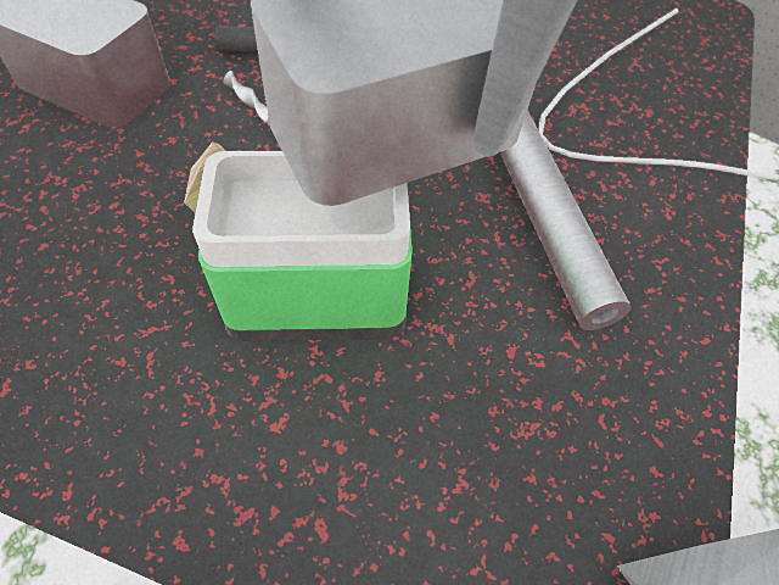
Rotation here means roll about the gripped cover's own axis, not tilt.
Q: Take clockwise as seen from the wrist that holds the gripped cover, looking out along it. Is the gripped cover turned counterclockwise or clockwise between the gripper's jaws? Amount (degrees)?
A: Clockwise, 31.2°
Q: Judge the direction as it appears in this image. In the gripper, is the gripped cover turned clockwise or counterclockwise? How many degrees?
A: Clockwise, 31.2°
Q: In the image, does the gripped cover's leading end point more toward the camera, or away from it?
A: Away
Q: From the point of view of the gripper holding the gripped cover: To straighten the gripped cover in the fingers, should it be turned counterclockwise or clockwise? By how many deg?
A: Counterclockwise, 31.2°
